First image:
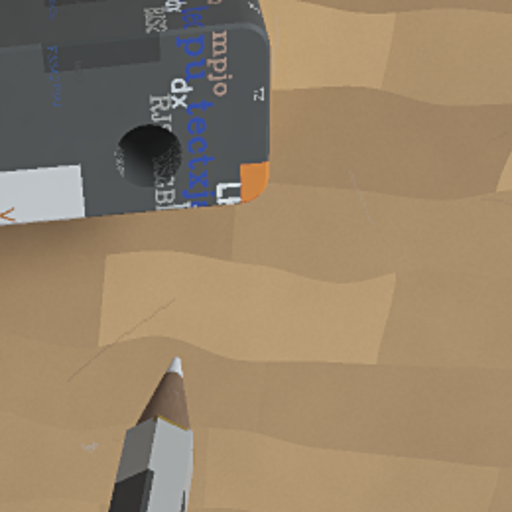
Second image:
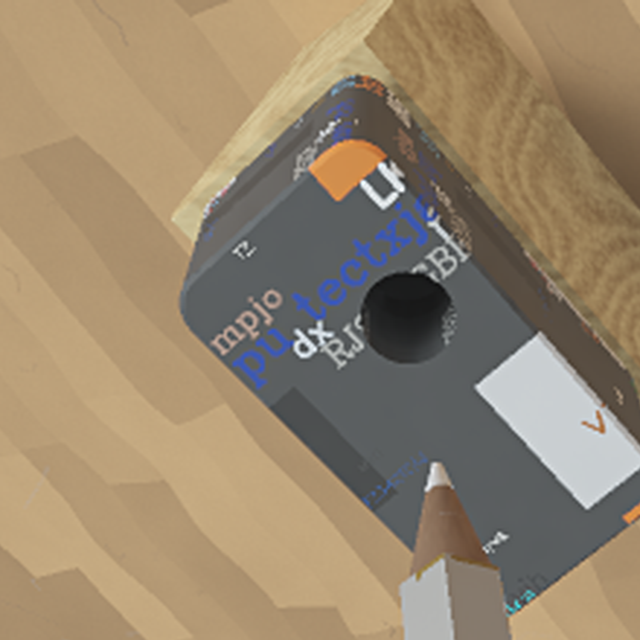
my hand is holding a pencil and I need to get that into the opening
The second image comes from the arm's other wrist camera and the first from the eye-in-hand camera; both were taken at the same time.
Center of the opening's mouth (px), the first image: [148, 156]
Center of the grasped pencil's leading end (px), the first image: [176, 360]
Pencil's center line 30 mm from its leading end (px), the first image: [152, 489]
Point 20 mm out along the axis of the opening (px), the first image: [153, 214]
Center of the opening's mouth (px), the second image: [408, 318]
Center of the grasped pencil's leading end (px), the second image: [436, 466]
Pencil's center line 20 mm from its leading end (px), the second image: [453, 593]
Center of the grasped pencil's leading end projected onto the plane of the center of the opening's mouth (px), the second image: [428, 281]
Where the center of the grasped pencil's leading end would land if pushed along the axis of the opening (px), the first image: [160, 181]
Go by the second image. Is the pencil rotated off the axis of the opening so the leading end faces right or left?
Left
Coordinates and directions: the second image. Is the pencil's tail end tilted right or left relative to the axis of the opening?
Right
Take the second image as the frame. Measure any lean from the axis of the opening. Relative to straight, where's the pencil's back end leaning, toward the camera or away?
It's leaning away from the camera.
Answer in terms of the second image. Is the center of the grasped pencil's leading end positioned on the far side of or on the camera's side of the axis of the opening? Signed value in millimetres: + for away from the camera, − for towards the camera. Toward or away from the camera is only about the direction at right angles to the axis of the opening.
-4.5
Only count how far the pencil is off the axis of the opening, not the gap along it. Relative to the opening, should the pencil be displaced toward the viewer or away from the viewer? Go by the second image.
Away from the viewer
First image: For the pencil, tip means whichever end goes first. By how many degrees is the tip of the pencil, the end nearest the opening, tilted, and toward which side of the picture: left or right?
9° to the right
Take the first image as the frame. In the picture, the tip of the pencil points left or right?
right
